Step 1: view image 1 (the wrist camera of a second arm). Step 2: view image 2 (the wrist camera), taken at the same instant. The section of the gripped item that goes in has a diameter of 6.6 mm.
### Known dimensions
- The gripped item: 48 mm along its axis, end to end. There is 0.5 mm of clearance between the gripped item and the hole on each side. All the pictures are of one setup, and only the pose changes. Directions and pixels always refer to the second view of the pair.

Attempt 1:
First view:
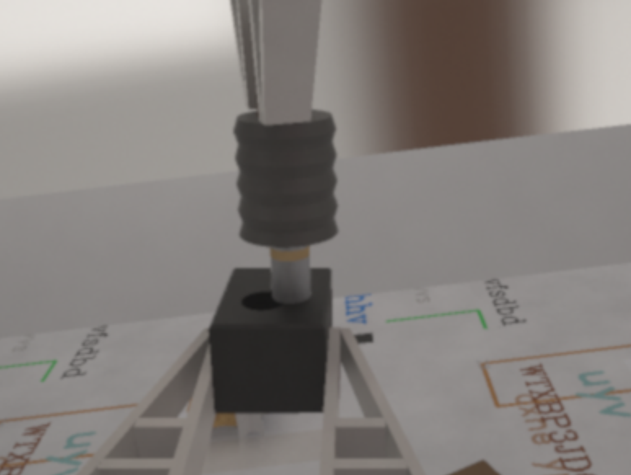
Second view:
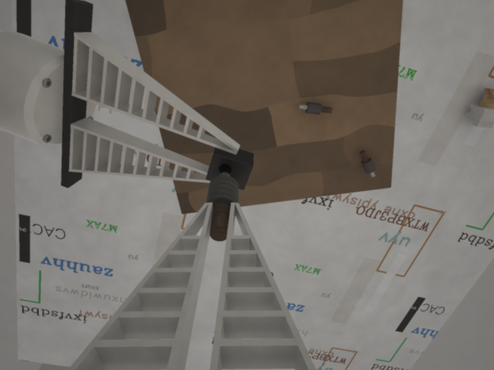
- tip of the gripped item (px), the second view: (224, 176)
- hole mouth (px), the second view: (225, 169)
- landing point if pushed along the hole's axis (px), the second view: (224, 176)

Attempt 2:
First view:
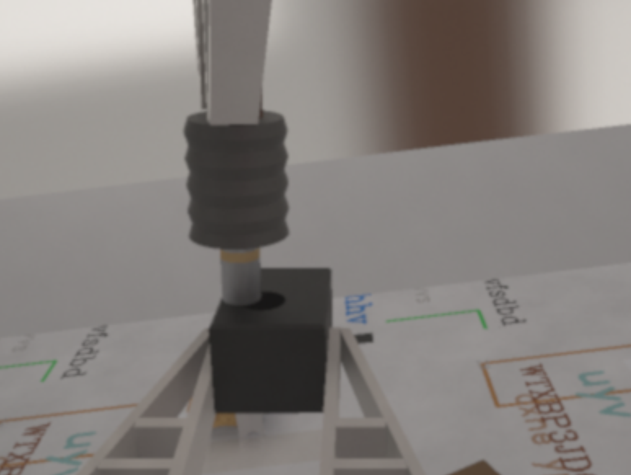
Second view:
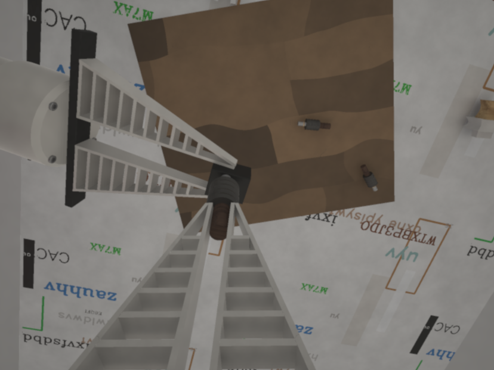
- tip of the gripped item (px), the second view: (225, 179)
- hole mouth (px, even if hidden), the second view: (223, 183)
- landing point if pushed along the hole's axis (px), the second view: (225, 178)

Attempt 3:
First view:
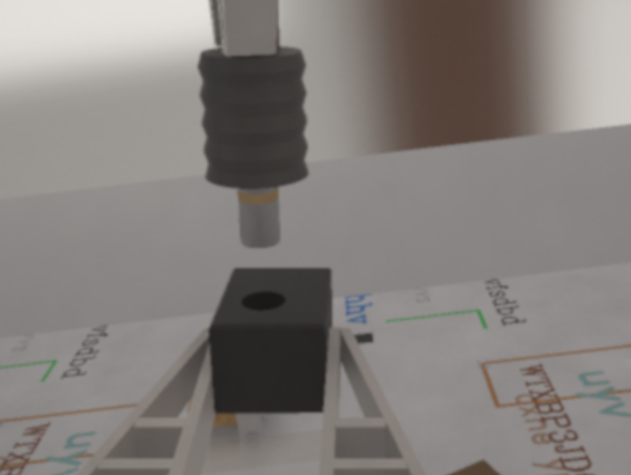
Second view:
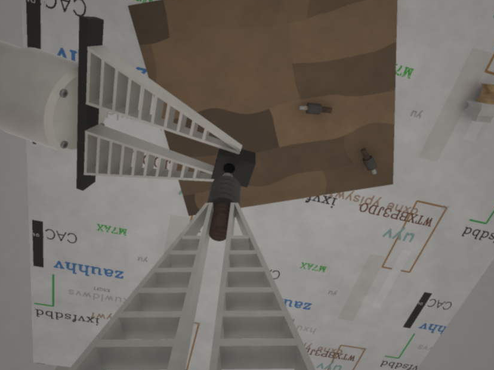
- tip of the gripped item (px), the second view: (227, 177)
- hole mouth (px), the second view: (229, 168)
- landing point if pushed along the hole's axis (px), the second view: (229, 168)
